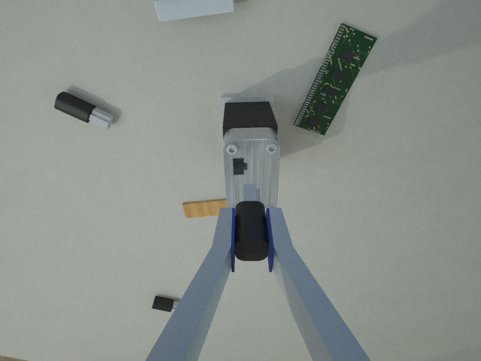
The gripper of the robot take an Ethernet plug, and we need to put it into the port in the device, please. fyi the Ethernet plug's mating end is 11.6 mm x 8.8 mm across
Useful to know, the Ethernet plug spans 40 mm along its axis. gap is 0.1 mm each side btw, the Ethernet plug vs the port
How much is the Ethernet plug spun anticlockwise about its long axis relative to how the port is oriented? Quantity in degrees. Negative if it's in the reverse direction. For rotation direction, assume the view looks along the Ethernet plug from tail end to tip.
-1
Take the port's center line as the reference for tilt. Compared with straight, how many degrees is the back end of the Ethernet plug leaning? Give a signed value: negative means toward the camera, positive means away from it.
+3°
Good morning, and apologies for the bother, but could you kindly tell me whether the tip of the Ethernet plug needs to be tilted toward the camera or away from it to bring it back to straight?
Away
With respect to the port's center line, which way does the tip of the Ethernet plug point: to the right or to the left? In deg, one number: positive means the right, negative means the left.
1
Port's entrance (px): (238, 166)
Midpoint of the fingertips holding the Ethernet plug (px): (250, 218)
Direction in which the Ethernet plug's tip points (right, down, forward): [0.00, -0.59, 0.81]
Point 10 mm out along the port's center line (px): (238, 174)
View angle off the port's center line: 30 degrees
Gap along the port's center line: 27.6 mm
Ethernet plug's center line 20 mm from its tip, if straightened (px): (251, 215)
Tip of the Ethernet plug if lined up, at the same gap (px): (239, 191)
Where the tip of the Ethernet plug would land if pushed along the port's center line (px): (247, 166)
